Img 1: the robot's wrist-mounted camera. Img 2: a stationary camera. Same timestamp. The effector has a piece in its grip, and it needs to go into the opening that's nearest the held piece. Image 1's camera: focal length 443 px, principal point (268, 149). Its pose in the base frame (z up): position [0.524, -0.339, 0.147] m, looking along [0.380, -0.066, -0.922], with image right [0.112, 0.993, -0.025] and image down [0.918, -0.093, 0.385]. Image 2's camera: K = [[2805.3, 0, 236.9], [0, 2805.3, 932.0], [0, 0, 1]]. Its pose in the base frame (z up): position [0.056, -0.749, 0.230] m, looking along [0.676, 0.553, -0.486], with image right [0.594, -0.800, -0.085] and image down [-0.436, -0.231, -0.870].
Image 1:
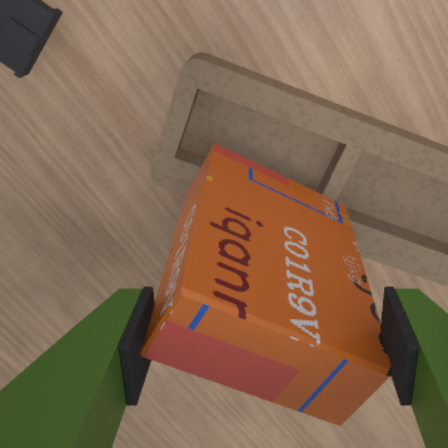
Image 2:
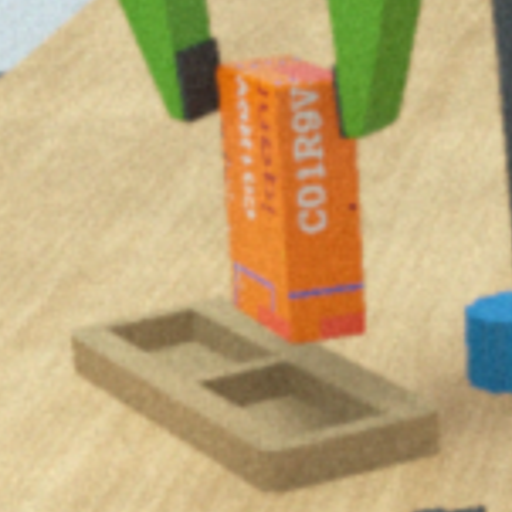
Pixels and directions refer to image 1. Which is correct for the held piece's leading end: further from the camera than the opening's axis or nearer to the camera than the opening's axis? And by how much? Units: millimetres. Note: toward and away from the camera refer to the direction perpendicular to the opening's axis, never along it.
Further, 8 mm

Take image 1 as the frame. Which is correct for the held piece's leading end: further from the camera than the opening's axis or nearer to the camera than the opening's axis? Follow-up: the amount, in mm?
Further, 8 mm

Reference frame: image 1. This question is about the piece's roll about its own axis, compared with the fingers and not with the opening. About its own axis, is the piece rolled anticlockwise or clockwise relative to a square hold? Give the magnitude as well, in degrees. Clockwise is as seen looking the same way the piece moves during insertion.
Clockwise, 29°

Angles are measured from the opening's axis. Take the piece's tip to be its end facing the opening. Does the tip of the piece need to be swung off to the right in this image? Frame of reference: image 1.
Yes.

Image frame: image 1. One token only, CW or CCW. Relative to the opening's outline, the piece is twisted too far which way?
CW

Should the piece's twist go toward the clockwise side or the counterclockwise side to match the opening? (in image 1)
counterclockwise

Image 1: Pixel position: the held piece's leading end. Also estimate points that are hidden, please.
(267, 197)

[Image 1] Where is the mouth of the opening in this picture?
(259, 151)

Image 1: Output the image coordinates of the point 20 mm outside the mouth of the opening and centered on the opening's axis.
(256, 178)

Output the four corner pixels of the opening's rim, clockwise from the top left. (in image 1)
(197, 88), (346, 144), (315, 208), (174, 157)

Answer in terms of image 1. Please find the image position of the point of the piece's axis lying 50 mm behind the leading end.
(268, 328)

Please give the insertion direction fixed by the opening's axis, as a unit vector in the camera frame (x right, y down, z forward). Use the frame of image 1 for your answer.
[0.03, -0.39, 0.92]

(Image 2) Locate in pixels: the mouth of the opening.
(288, 397)

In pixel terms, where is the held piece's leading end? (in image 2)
(298, 321)

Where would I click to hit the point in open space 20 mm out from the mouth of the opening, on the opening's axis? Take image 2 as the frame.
(282, 317)

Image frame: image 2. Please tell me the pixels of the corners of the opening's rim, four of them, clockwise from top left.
(195, 382), (288, 360), (386, 413), (289, 437)

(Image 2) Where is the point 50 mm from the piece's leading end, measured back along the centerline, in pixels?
(285, 109)

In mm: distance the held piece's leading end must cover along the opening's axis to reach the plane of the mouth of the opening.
16 mm

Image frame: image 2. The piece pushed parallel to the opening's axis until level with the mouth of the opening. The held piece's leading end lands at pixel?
(303, 385)

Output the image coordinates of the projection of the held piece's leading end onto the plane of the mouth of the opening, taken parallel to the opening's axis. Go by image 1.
(268, 174)
